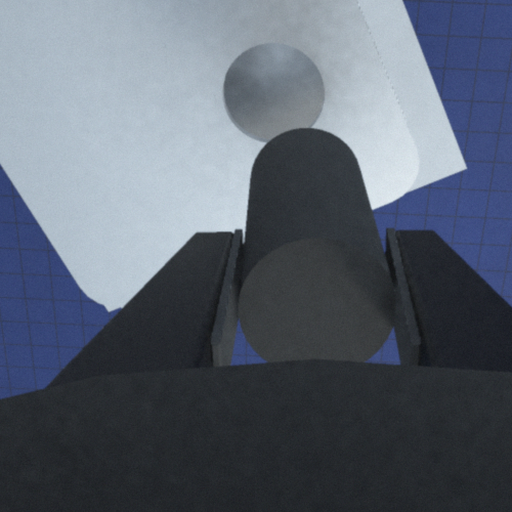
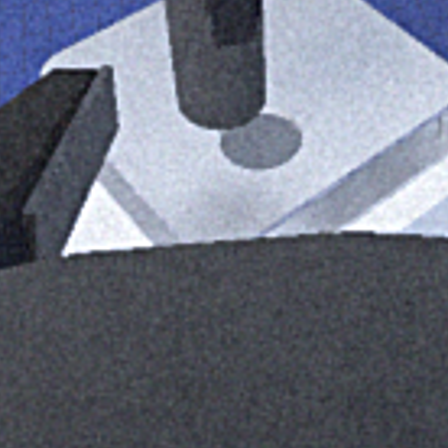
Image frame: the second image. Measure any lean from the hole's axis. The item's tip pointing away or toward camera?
away
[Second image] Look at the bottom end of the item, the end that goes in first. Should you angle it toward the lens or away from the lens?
toward
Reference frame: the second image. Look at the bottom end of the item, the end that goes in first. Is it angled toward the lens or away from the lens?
away
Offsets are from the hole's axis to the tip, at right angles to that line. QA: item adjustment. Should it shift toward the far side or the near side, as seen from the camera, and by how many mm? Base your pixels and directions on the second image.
Far side, 9.3 mm
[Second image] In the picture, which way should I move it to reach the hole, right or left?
right
